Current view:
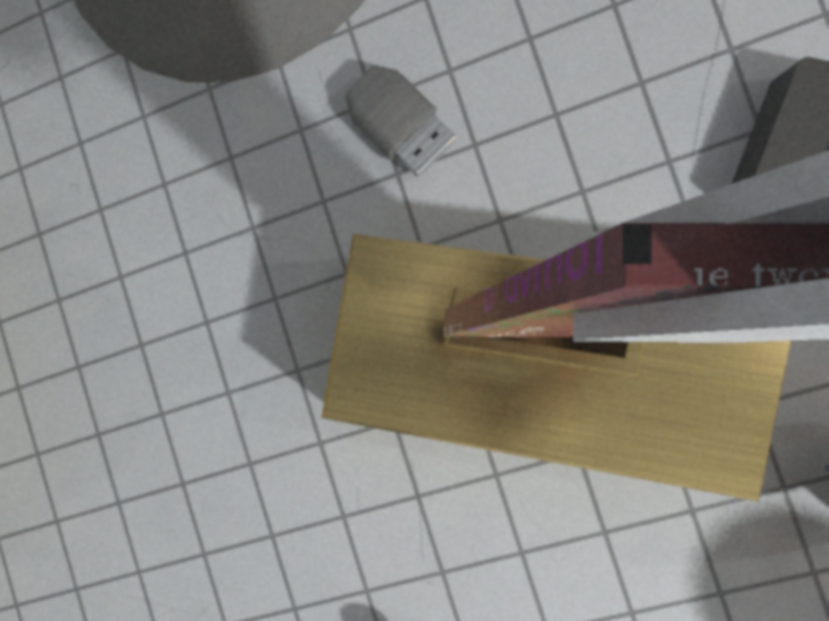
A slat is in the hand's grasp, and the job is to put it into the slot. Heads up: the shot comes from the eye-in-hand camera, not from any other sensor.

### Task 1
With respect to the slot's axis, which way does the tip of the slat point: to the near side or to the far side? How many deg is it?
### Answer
Near side, 8°
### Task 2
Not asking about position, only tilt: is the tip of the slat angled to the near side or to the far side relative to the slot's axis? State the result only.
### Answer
Near side
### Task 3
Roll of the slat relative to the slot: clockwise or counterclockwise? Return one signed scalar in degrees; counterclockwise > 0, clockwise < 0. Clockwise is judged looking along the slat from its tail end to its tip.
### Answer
10
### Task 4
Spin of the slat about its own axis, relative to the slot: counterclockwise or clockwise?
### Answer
Counterclockwise
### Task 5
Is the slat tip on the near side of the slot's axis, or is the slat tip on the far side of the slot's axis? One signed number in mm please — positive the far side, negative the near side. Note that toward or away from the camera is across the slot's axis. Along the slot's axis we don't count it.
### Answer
-6.1
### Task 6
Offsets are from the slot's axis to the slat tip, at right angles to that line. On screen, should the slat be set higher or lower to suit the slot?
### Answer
lower
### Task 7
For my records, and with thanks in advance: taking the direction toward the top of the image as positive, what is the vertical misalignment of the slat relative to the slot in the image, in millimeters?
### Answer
+2.5 mm
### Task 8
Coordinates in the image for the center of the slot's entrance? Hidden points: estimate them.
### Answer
(545, 329)
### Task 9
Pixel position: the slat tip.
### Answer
(522, 323)
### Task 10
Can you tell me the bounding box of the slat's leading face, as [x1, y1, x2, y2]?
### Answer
[443, 309, 601, 336]
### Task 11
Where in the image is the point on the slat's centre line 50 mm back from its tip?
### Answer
(767, 267)
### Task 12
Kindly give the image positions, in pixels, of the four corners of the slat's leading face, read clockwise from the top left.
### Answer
(444, 309), (601, 310), (601, 336), (443, 336)
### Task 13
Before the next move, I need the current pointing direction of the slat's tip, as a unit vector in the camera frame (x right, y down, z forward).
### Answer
[0.00, 0.01, 1.00]
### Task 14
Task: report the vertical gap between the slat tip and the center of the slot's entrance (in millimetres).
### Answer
6.2 mm
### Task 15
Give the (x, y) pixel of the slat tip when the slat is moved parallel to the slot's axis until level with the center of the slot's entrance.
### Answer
(513, 325)
